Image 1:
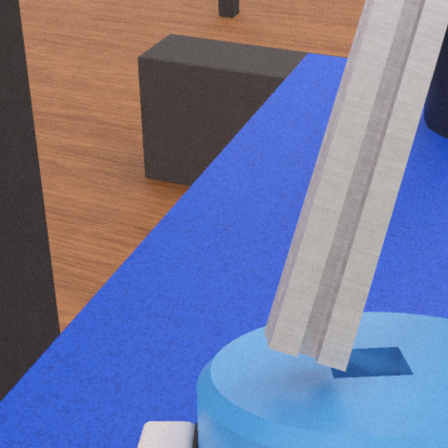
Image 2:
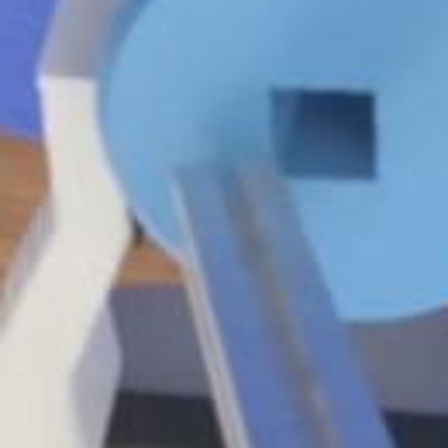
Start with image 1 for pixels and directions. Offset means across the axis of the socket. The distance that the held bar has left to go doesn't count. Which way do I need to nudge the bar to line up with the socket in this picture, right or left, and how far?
Right, 9 mm
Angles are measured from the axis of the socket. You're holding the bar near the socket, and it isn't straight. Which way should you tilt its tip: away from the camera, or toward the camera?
away
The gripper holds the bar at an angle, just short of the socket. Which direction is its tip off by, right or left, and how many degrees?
Left, 18 degrees
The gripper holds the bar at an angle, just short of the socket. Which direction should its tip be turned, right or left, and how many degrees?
Right, 18 degrees
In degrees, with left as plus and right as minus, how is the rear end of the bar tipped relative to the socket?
-18°
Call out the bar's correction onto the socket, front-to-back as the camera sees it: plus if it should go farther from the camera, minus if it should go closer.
+7 mm
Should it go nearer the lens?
No
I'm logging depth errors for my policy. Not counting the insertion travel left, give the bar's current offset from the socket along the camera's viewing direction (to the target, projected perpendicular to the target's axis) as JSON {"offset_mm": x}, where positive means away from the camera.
{"offset_mm": -7}
